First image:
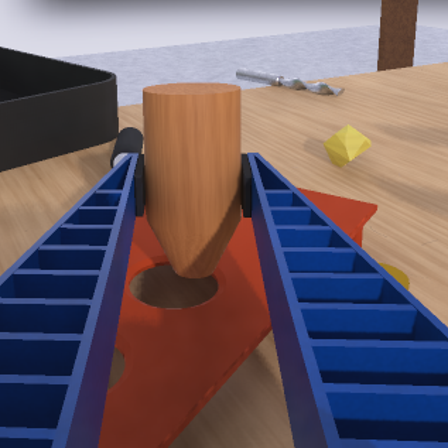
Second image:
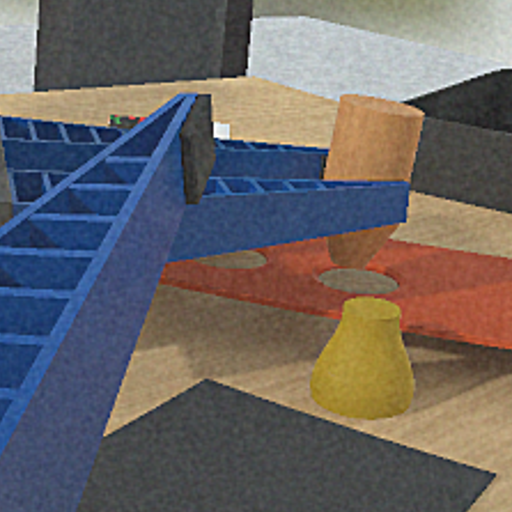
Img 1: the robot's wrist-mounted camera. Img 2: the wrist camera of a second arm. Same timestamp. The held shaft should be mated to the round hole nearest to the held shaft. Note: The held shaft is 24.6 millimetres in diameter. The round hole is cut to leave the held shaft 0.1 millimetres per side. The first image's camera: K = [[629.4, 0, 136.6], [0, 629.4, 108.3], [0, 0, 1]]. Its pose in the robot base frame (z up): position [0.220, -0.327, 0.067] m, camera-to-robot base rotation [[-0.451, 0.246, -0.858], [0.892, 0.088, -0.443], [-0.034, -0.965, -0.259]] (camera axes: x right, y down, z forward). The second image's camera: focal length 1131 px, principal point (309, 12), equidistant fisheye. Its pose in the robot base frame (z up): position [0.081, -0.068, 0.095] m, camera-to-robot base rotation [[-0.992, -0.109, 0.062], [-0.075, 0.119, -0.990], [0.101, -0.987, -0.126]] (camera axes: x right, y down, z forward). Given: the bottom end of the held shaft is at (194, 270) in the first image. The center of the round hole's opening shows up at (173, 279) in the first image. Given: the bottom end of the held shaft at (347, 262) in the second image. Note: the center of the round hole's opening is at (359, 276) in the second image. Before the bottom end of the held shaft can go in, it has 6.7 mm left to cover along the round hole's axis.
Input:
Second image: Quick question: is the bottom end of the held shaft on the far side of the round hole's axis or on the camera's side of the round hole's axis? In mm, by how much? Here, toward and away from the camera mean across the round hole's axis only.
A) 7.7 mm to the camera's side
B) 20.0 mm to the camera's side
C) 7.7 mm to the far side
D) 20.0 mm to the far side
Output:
A
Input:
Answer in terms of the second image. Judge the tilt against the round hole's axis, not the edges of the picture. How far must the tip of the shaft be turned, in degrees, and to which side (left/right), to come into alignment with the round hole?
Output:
5 degrees, right
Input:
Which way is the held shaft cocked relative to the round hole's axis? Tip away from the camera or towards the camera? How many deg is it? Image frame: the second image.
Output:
3° towards
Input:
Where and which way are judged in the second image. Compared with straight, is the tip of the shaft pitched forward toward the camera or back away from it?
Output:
The tip is pitched forward toward the camera.
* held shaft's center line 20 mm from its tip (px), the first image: (193, 196)
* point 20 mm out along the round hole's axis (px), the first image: (172, 213)
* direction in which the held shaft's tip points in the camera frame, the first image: [0.03, 0.99, 0.16]
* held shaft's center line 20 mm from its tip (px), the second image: (362, 198)
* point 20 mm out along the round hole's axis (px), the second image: (366, 214)
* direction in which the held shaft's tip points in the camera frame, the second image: [-0.20, 0.98, 0.09]
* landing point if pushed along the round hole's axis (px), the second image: (345, 283)
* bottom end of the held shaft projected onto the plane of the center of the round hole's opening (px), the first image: (194, 292)
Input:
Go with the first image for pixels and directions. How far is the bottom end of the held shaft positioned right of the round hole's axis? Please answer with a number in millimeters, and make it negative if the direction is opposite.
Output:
5.6
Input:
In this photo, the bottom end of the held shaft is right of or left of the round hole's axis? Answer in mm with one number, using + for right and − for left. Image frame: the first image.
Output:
5.6
